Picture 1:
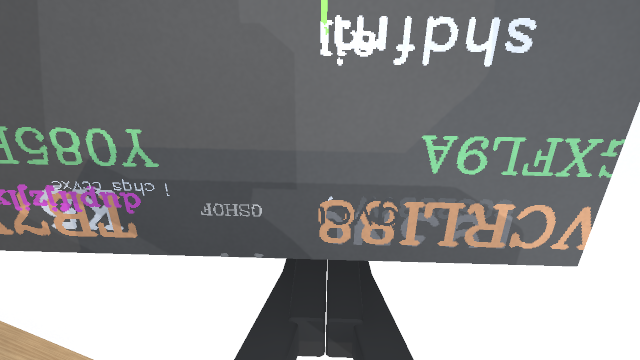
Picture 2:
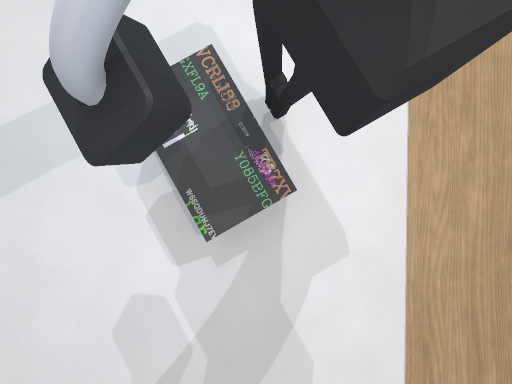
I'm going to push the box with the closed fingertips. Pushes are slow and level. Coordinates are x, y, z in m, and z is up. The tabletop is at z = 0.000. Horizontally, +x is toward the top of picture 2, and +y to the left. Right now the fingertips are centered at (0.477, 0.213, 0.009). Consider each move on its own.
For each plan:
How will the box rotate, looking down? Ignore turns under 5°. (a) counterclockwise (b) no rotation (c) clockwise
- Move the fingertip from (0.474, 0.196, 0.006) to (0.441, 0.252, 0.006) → b
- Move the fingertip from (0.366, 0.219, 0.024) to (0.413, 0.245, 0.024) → b
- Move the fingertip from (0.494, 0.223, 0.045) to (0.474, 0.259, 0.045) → a
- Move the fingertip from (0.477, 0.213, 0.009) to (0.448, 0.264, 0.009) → a
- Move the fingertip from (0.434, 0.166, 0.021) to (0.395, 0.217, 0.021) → c
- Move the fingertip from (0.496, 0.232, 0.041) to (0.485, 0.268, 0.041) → a
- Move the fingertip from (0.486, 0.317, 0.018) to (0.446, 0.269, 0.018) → b
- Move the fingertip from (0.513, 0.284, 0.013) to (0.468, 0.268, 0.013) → b
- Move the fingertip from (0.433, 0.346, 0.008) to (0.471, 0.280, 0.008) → c
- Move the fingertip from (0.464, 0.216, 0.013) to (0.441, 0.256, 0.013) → b
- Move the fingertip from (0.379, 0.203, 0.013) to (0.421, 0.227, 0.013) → a
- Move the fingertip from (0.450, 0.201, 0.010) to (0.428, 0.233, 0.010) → c
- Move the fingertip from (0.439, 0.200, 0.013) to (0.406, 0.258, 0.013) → c
